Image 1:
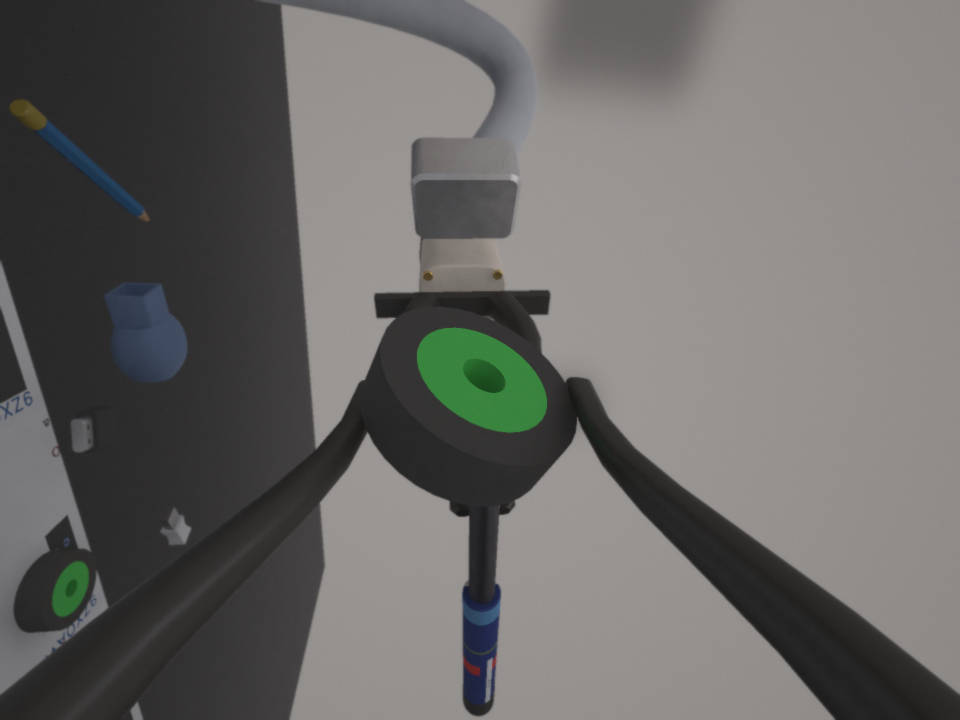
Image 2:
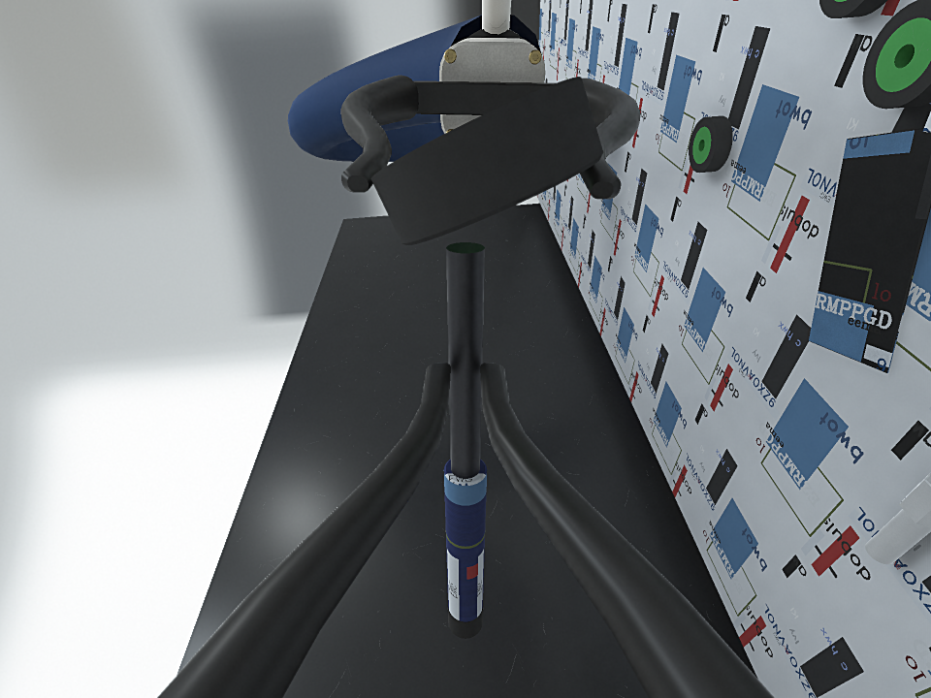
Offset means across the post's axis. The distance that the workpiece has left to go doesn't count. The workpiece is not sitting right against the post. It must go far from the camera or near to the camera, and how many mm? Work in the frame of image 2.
Near to the camera, by 2.8 mm.
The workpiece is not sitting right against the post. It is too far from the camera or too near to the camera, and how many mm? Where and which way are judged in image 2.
Too far from the camera, by 2.8 mm.
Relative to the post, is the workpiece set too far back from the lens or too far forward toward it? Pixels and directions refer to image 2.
Too far back from the lens, 2.8 mm.
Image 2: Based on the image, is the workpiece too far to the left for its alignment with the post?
No
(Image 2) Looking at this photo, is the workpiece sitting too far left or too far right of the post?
It's sitting too far right.
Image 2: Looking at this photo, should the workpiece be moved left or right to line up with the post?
It should be moved left.
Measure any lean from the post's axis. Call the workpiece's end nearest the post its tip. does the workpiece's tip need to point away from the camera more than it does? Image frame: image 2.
yes
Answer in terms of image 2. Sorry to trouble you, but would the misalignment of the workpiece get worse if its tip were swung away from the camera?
No
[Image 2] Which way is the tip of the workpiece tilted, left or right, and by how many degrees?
Right, 24 degrees
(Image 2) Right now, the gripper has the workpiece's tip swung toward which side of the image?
Right
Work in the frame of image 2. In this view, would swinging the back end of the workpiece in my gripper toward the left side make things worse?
Yes
